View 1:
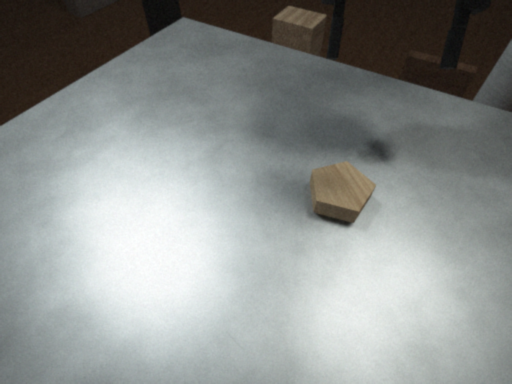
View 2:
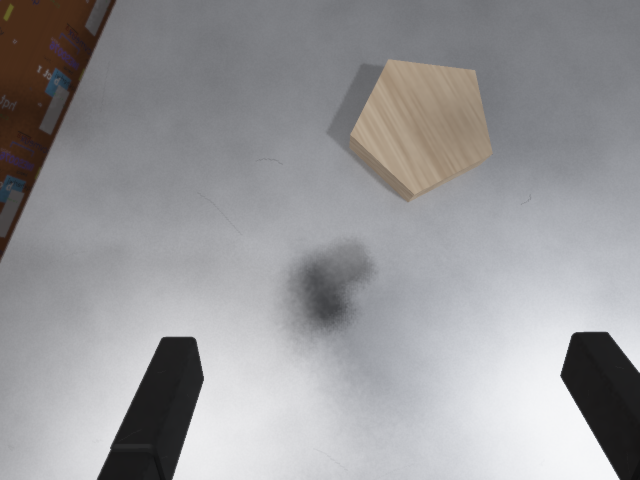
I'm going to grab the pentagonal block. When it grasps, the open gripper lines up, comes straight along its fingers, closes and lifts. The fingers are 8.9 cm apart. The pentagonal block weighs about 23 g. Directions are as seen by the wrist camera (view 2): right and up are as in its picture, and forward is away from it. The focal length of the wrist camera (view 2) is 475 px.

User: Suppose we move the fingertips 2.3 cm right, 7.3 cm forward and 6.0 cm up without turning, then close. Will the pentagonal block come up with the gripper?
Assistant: No

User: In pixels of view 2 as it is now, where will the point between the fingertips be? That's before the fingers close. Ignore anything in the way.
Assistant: [413, 160]

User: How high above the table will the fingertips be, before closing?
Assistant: 2.1 cm

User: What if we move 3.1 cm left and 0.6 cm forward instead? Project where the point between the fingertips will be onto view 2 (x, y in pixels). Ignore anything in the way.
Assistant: [256, 351]

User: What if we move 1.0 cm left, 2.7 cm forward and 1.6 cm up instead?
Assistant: [337, 282]

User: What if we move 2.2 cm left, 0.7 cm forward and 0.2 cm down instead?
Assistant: [294, 359]

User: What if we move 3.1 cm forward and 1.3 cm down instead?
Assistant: [367, 375]

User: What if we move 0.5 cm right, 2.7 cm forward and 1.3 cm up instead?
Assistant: [385, 291]

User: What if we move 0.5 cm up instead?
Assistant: [380, 335]
